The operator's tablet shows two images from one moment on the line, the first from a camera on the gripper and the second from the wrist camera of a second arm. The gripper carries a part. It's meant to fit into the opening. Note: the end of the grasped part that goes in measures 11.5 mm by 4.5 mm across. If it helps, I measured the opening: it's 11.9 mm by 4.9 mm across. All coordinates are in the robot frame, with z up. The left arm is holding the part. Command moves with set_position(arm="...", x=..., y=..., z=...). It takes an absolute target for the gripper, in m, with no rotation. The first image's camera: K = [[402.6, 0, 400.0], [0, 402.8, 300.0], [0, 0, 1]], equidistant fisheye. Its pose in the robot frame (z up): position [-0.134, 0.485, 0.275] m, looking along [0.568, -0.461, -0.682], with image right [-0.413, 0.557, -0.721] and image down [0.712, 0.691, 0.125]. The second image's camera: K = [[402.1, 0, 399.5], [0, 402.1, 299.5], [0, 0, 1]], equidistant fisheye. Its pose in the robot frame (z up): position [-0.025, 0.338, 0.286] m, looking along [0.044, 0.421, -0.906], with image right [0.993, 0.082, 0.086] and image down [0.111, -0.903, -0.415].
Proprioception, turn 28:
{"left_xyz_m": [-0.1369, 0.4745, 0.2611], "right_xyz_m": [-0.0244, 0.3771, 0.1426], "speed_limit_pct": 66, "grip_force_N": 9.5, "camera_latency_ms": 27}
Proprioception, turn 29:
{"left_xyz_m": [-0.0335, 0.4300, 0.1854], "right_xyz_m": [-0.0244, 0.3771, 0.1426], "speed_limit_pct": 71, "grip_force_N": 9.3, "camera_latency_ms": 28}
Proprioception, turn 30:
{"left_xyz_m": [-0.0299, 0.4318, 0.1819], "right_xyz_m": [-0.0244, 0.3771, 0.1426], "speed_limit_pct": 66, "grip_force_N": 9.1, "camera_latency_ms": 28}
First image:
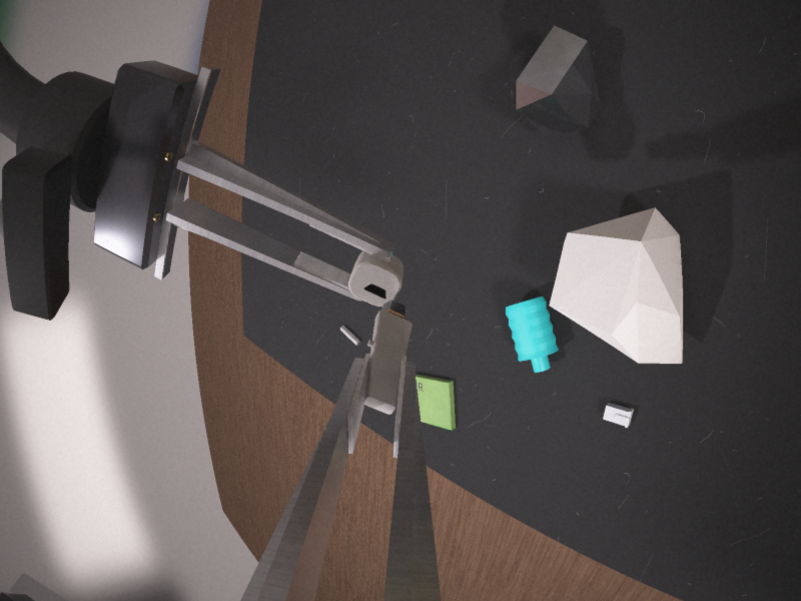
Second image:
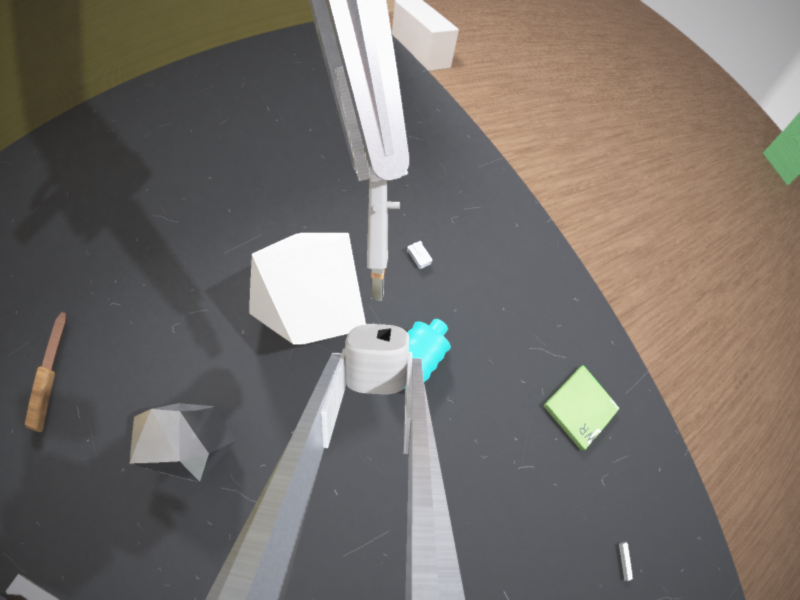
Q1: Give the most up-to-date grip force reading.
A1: 9.1 N

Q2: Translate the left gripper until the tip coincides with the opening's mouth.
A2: set_position(arm="left", x=-0.0260, y=0.4172, z=0.1816)

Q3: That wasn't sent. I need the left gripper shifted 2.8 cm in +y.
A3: set_position(arm="left", x=-0.0299, y=0.4598, z=0.1819)

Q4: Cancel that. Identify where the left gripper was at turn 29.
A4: [-0.0335, 0.4300, 0.1854]
